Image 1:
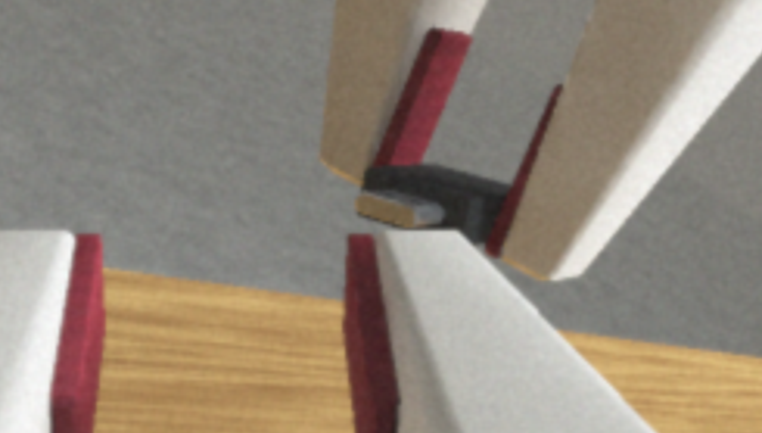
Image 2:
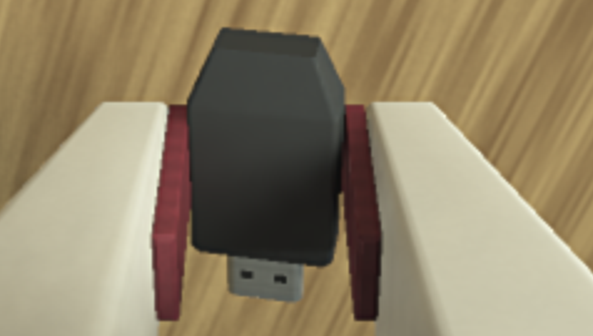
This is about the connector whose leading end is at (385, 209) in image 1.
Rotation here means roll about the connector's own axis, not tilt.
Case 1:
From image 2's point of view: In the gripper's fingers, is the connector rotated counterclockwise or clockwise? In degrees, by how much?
10 degrees clockwise

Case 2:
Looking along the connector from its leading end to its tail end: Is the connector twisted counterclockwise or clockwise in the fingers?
counterclockwise

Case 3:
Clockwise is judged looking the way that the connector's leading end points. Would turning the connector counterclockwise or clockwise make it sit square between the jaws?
counterclockwise
